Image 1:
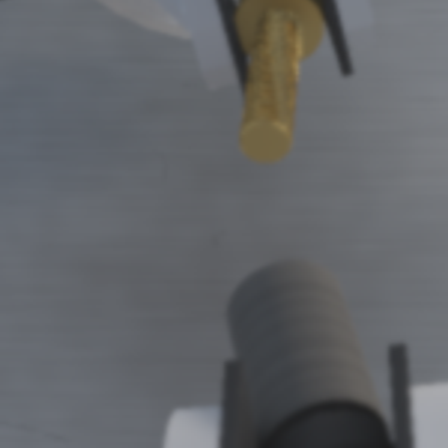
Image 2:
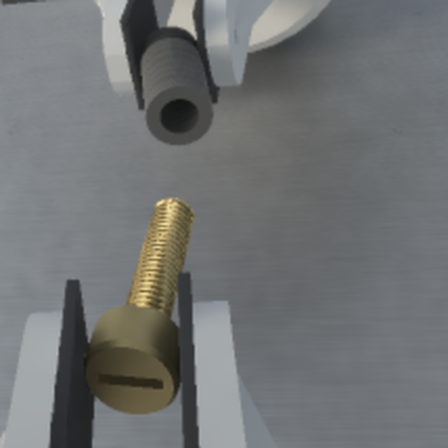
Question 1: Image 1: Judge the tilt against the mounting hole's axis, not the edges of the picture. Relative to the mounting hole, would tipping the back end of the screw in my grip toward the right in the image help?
No
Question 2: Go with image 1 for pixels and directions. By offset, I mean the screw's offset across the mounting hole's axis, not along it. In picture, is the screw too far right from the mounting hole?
Yes
